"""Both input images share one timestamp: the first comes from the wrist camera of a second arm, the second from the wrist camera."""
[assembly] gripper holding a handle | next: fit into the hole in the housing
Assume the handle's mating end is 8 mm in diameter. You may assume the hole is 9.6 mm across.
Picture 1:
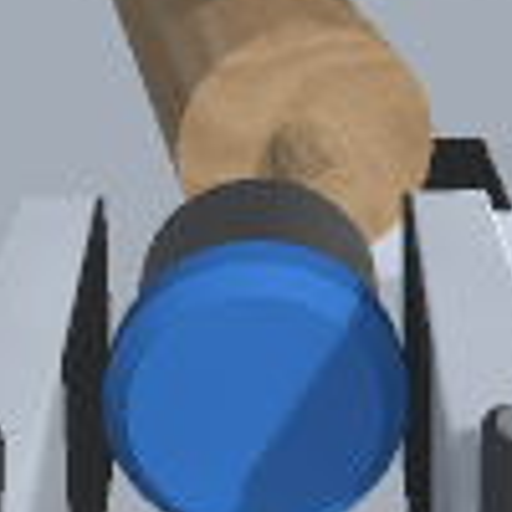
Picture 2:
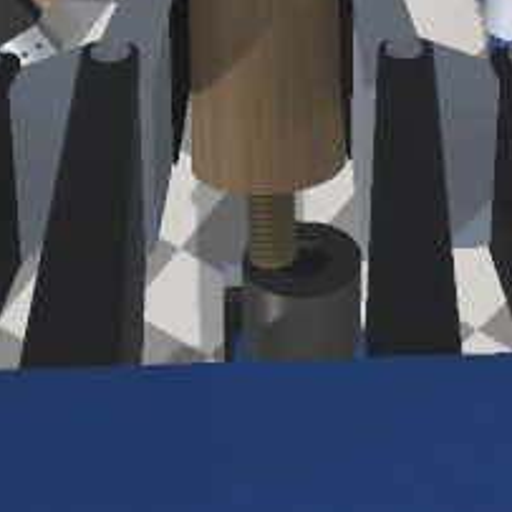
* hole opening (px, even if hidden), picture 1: (259, 289)
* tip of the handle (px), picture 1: (343, 209)
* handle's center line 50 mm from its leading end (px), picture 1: (242, 41)
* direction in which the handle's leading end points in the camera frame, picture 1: [0.28, 0.32, -0.91]
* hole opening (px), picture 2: (302, 258)
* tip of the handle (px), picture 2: (272, 256)
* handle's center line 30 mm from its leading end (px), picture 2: (266, 79)
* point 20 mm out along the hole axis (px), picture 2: (303, 157)
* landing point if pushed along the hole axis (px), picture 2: (272, 287)
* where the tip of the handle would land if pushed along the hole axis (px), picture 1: (344, 234)
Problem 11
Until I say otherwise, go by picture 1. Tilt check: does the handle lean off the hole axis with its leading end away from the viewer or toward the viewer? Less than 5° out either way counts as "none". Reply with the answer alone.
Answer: none
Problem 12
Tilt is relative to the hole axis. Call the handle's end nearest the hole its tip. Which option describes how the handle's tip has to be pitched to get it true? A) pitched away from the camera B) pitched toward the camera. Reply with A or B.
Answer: B
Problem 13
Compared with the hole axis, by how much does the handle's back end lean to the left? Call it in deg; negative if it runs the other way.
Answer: +11
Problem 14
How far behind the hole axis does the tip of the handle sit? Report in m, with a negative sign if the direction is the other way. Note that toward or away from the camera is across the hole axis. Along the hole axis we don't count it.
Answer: -0.0050
